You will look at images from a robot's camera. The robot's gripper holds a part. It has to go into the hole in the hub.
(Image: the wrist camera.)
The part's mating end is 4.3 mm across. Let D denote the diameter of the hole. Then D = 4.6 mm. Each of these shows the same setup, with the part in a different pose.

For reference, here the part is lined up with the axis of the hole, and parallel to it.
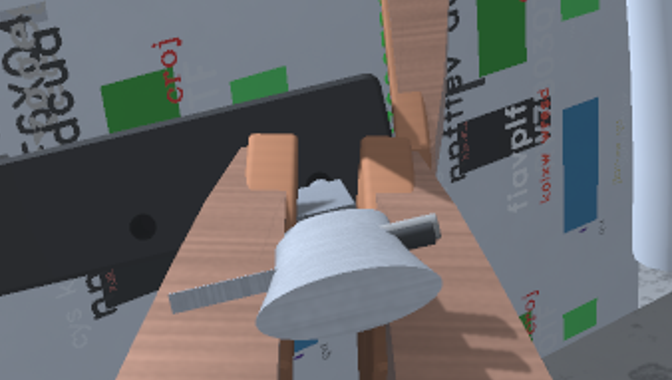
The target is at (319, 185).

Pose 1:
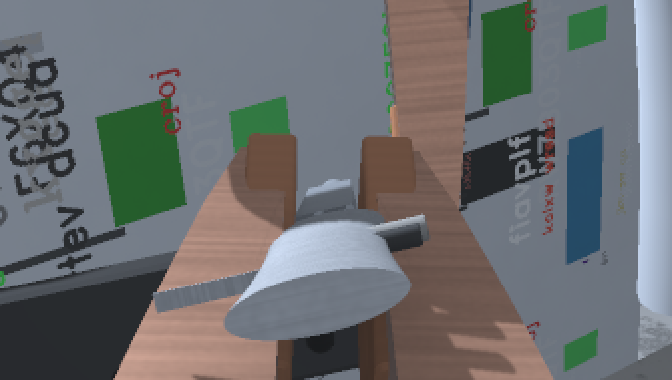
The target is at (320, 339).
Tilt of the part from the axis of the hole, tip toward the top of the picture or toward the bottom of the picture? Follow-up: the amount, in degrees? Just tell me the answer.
0 degrees
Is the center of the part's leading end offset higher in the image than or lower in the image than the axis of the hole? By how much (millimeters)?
higher, 24 mm
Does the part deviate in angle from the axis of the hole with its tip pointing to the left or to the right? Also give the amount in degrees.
right, 2 degrees

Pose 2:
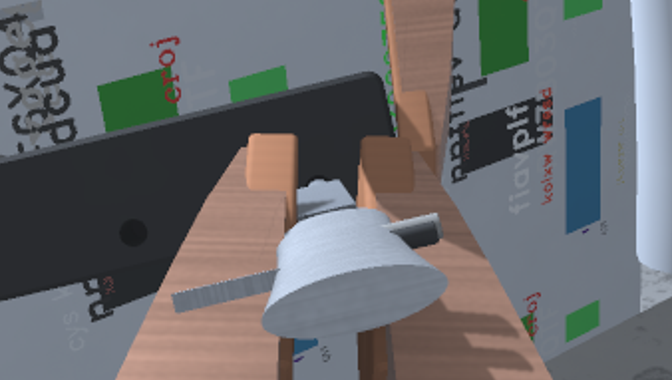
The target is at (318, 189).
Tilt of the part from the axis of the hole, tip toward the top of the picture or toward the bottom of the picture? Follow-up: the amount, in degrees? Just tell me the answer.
0 degrees
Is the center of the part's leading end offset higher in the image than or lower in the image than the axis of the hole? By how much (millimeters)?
0 mm
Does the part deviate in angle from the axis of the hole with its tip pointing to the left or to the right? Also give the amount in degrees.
0 degrees

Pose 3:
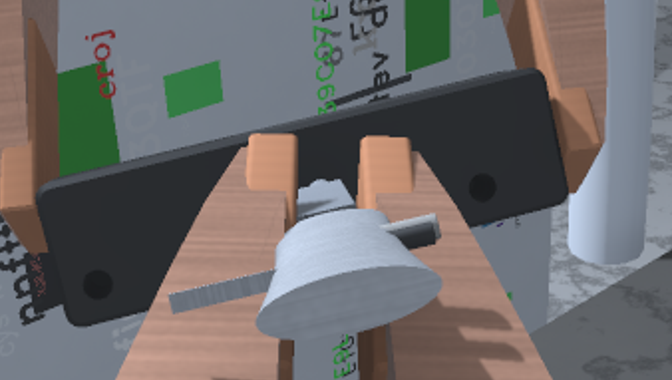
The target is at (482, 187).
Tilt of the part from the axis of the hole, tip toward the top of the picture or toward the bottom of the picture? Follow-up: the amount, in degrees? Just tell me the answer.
0 degrees
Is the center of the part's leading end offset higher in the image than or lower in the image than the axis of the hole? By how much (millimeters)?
0 mm
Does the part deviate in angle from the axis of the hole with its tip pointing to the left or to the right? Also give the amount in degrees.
right, 7 degrees

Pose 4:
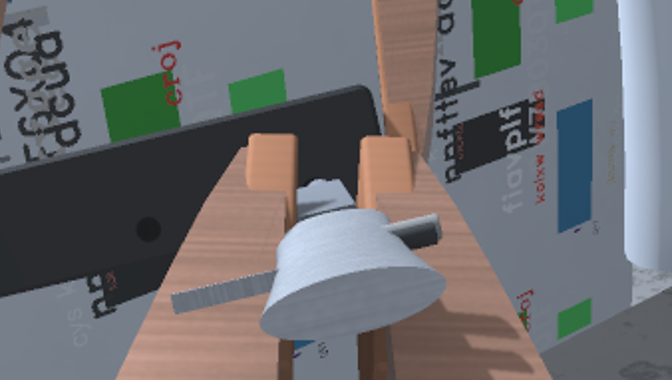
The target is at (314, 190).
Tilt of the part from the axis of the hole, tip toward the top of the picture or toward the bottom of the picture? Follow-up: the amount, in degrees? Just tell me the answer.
0 degrees
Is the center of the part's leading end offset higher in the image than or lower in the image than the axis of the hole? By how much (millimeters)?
higher, 2 mm
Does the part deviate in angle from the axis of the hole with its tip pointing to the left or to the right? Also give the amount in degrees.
0 degrees

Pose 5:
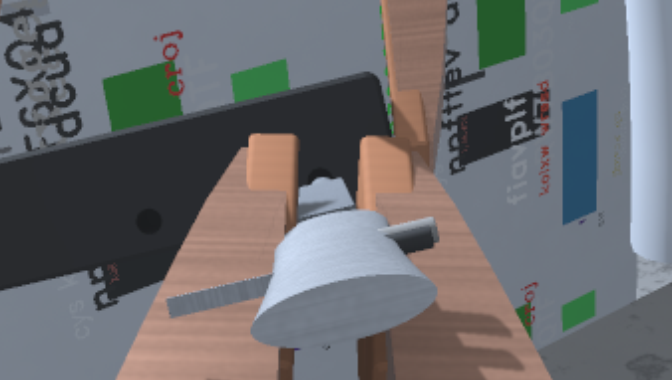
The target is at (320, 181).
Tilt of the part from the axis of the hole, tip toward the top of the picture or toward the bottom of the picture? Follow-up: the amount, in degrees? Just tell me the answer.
0 degrees
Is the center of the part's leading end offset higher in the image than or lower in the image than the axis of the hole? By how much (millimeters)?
0 mm
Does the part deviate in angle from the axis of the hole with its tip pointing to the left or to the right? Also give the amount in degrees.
0 degrees

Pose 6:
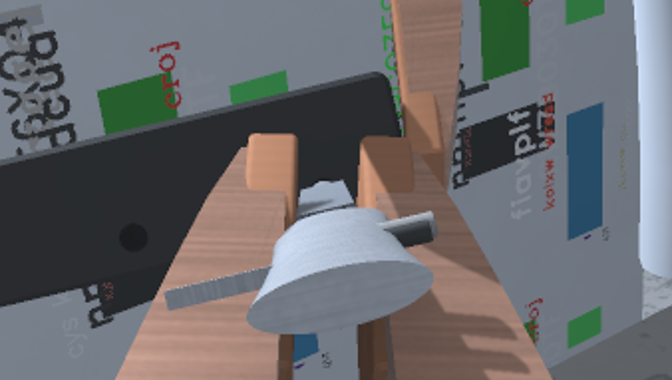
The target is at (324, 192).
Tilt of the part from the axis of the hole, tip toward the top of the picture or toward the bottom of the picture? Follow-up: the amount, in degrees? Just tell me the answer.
0 degrees
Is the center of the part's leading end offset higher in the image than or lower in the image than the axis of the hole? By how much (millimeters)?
0 mm
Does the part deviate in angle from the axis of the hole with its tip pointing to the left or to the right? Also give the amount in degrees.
right, 1 degree

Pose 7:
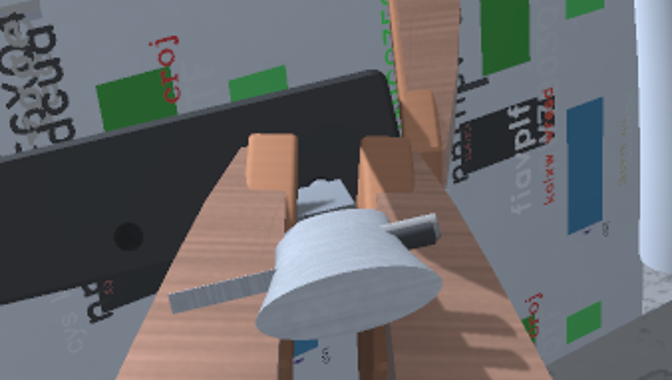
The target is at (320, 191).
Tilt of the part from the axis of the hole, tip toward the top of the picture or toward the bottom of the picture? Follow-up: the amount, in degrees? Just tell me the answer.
0 degrees
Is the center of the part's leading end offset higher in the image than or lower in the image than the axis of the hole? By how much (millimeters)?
0 mm
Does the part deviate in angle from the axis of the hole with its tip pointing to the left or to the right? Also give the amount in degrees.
0 degrees
